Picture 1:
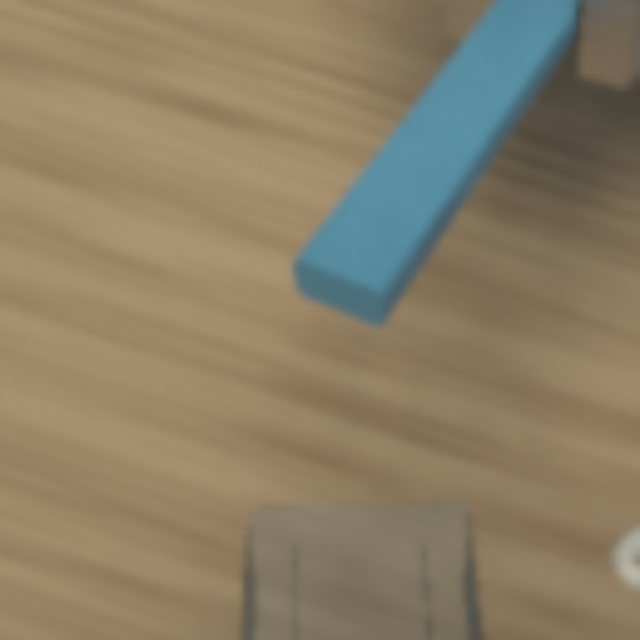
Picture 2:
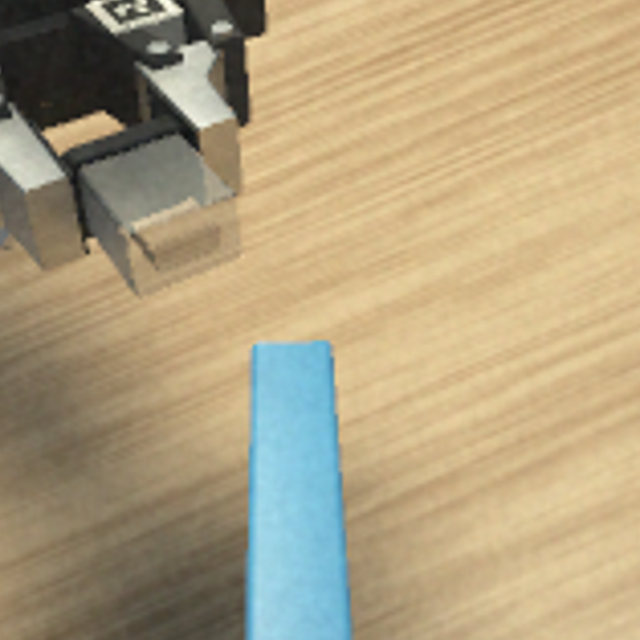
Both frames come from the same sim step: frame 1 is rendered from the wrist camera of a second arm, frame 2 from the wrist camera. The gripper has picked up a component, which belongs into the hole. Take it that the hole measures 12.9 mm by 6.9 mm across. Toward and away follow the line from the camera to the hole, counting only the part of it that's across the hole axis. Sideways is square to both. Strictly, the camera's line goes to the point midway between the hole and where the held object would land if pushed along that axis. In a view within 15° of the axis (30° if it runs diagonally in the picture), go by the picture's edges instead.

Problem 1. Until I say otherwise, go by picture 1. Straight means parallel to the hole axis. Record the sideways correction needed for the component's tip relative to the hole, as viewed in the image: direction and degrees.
Right, 30°
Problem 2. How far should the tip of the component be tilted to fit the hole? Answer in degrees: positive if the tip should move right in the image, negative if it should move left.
+30°
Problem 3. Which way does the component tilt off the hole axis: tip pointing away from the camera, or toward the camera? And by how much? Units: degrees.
away, 1 degree
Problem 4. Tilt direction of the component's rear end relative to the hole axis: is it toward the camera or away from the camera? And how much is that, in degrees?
toward, 1 degree
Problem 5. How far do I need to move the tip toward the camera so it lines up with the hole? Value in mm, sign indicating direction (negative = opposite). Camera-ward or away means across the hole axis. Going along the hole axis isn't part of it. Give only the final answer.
0.2
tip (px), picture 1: (337, 293)
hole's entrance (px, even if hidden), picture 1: (359, 545)
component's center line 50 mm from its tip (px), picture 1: (503, 63)
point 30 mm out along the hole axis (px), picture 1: (354, 308)
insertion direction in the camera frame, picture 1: [0.03, 0.60, -0.80]
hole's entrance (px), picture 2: (188, 247)
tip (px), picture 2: (292, 357)
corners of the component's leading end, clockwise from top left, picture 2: (251, 343), (332, 340), (332, 370), (252, 372)
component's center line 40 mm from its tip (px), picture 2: (298, 594)
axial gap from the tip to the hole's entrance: 32.5 mm
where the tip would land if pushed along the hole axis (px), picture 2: (198, 244)
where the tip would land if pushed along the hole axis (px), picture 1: (339, 546)
